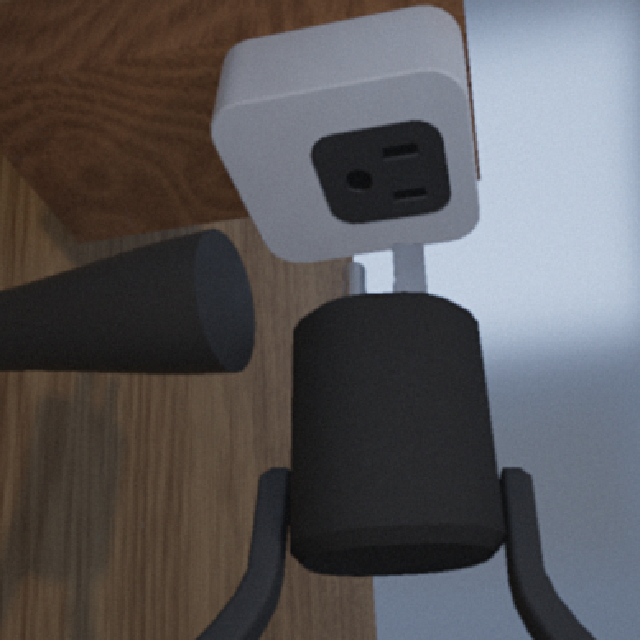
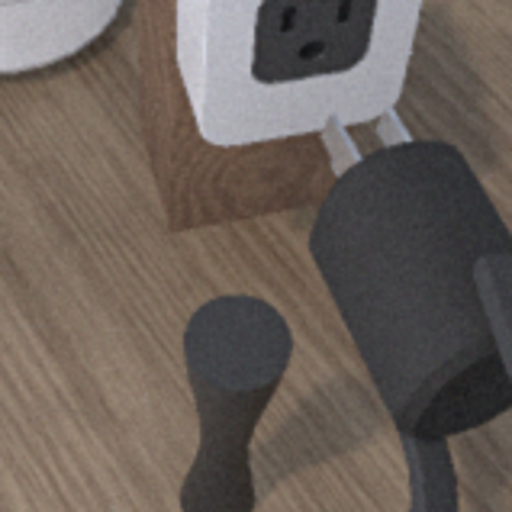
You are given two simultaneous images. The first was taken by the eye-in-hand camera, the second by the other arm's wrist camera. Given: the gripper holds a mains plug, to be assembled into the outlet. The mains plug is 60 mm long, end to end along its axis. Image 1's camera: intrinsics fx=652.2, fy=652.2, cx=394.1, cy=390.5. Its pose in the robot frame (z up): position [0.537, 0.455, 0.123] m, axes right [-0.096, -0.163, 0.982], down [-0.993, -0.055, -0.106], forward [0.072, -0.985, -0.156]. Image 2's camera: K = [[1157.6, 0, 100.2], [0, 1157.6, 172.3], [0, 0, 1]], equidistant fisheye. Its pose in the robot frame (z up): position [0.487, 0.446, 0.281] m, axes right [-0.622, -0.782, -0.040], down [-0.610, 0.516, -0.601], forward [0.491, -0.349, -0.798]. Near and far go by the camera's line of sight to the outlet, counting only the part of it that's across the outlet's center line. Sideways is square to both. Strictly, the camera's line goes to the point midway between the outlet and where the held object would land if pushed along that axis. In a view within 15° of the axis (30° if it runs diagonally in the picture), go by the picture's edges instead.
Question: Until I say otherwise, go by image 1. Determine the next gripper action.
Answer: Tilt the mains plug's back end 3° to the left and 5° toward the viewer, pivoting on its tip. Twist it 11° anticlockwise, as seen from its back end. Shift the mains plug 3 mm away from the viewer. Then slide it straight in.
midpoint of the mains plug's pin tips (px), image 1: [382, 265]
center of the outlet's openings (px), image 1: [383, 177]
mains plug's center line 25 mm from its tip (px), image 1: [388, 373]
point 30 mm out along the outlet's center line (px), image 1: [383, 276]
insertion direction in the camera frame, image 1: [-0.01, -0.86, 0.51]
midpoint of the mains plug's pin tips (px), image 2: [348, 138]
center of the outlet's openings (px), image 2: [315, 32]
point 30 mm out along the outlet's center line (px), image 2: [361, 138]
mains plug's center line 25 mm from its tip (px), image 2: [402, 234]
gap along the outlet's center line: 30 mm
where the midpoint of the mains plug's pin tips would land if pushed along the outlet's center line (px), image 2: [303, 33]
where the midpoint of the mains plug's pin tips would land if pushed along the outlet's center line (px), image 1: [382, 168]
